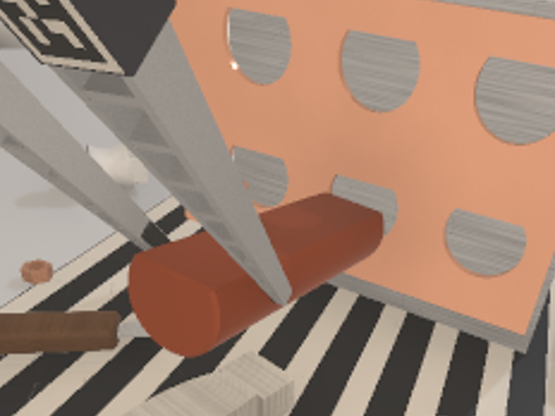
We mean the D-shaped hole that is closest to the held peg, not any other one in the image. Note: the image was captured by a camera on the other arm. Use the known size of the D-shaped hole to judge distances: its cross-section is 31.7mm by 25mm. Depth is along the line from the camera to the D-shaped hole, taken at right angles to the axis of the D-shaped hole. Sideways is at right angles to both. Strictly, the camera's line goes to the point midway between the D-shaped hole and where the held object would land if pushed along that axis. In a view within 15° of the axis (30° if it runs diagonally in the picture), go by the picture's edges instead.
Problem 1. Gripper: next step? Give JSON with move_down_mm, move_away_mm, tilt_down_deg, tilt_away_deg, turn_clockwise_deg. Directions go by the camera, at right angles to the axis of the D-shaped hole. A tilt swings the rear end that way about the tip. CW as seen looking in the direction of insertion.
{"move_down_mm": -3.1, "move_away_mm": -3.8, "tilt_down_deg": 6, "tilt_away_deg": 6, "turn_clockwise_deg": -3}
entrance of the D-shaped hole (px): [362, 203]
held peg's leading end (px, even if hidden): [349, 222]
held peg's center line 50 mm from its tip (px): [280, 253]
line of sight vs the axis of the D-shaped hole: 33°
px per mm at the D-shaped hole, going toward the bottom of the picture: 2.5
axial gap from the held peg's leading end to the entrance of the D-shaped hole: 9.4 mm
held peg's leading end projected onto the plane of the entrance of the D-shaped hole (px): [360, 214]
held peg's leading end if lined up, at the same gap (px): [351, 211]
